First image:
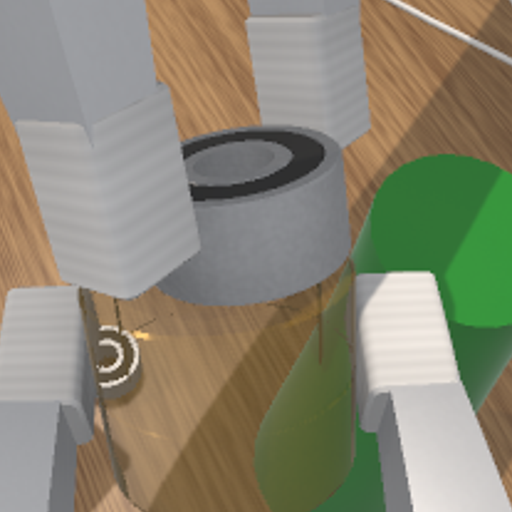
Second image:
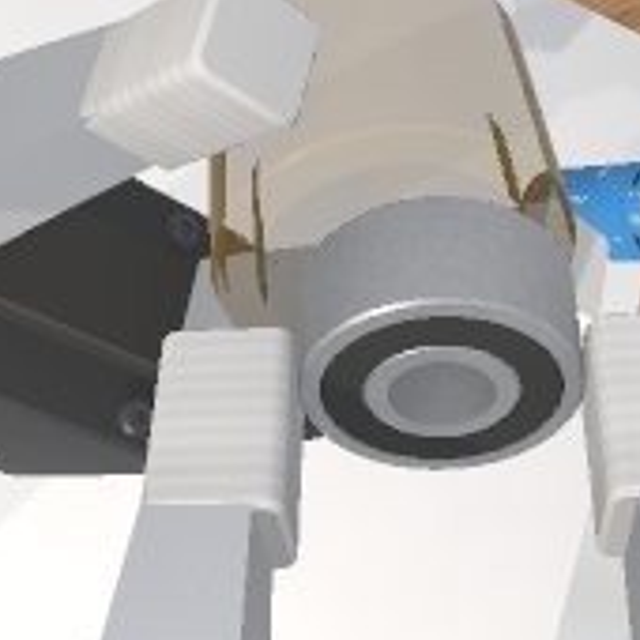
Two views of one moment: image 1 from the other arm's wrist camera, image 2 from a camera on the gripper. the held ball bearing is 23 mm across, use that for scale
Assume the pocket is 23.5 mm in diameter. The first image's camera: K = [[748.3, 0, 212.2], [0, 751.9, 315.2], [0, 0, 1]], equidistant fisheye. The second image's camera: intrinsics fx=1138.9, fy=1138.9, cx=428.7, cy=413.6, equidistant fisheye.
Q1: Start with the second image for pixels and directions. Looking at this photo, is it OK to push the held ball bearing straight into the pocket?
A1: No. Swing the held ball bearing's tail end 6° right, pivoting on its leading end. Move the held ball bearing 3 mm left and 3 mm closer to the camera. Then slide it straight in.
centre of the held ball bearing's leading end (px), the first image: x=248, y=250
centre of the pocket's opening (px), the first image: x=215, y=269
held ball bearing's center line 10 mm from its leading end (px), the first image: x=234, y=167
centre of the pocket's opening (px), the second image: x=395, y=267
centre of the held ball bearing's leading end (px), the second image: x=438, y=292
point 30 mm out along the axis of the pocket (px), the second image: x=447, y=588
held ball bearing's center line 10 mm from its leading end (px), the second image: x=441, y=387
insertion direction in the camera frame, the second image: [-0.14, -0.82, 0.56]
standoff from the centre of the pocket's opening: 1 mm
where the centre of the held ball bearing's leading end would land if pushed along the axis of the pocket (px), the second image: x=436, y=279
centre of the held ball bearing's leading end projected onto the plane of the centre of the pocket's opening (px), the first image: x=249, y=262
